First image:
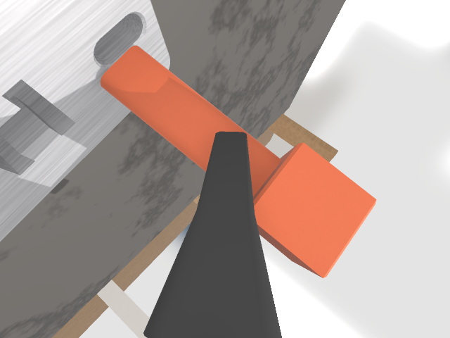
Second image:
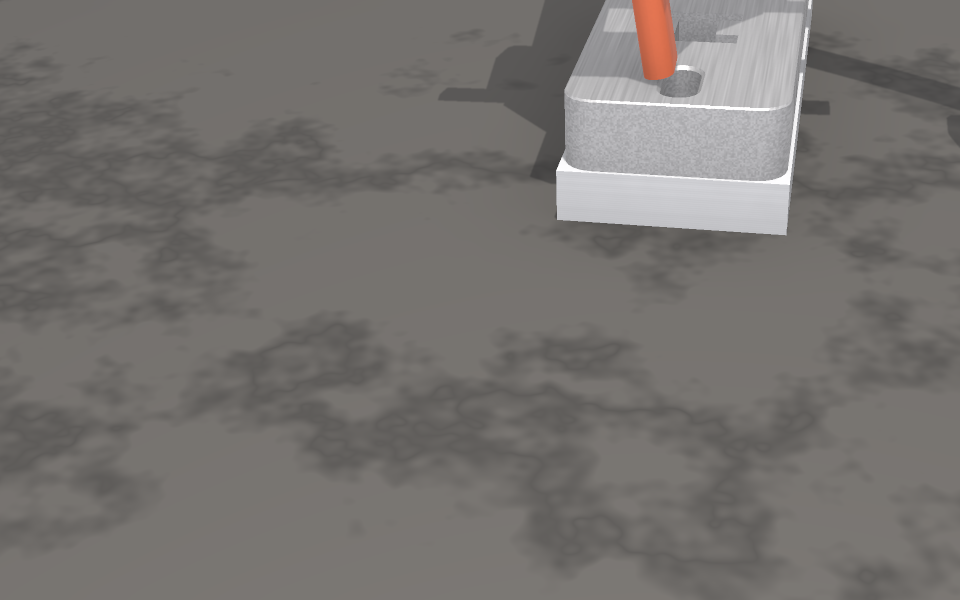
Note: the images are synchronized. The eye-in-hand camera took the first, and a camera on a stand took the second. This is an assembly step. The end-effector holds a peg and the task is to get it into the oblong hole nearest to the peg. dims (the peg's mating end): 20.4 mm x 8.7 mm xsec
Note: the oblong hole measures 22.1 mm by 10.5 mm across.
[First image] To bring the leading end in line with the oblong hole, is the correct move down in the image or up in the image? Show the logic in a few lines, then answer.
Leading end at (121, 67), oblong hole at (121, 41)
Gap along the axis ≈ 1.9 mm
Pushed straight in, it lands at (117, 64)
Its miss has a component of 21.3 px down in the image
Scale that way ≈ 2.8 px/mm
Offset = 21.3 / 2.8 = 7.6 mm
=> up
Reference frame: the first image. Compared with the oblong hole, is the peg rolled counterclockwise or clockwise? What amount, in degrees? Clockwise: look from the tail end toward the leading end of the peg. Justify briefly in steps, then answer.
Across its leading end, its midline runs from (101, 86) to (139, 48)
Matched to the oblong hole, that would run from (101, 86) to (140, 49)
So it's rolled about 2° counterclockwise
=> 2° counterclockwise
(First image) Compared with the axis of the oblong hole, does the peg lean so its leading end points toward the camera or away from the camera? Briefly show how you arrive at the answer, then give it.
If it were straight, the peg would be seen about 49° from end-on
It's seen about 58° from end-on
Its tail end leans 58 - 49 = 9° away from the camera, so its leading end points toward the camera
=> toward
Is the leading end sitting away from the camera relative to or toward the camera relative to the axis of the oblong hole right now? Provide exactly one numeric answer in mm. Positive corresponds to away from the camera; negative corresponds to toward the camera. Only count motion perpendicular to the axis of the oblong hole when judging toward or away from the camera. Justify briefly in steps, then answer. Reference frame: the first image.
The first image: leading end at (121, 67), oblong hole at (121, 41)
The second image: leading end at (660, 66), oblong hole at (681, 81)
Let g be the gap along the axis, d the offset away from the first image's camera, and s the offset downward in the first image
s ≈ 7.6 mm
In the first image it looks 4.1 mm out along the axis: 0.73 g + 0.69 d - 0.03 s = 4.1
In the second image it looks -5.9 mm across the axis (right is positive): -0.97 d - 0.23 s = -5.9
Solving: g = 1.9 mm, d = 4.3 mm
=> 4.3
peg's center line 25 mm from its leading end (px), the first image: (173, 108)
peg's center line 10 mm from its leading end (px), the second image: (655, 33)
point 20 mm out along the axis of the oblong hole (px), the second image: (682, 13)
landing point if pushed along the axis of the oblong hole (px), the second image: (660, 72)
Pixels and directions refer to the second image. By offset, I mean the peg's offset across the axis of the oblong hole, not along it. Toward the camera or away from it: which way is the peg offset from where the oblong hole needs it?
Away
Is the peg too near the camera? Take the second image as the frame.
No
